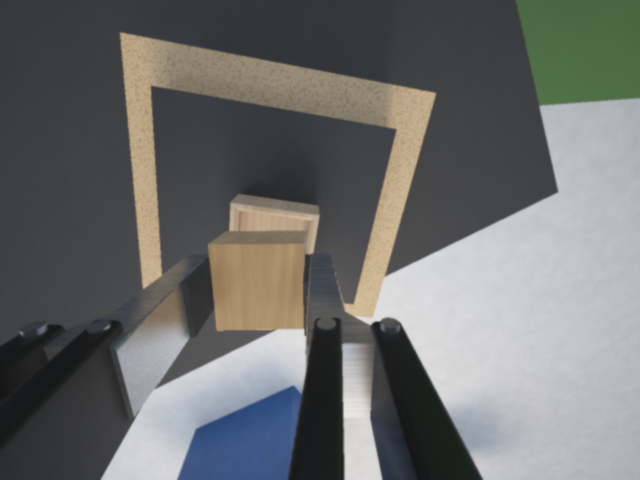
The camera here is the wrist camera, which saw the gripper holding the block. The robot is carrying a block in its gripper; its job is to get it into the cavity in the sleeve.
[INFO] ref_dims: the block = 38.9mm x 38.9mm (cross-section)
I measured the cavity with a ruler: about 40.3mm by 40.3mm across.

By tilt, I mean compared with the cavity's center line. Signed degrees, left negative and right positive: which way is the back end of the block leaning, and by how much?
-4°
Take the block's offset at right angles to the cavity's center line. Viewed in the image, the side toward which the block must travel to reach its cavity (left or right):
Left
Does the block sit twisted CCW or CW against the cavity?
It sits twisted 9° CCW.
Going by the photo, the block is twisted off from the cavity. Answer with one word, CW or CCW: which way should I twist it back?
CW
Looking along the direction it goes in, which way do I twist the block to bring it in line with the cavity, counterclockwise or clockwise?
Twist it 9° clockwise.
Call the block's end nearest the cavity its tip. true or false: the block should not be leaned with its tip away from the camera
true
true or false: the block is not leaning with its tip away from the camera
false
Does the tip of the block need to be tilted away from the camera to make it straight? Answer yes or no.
no
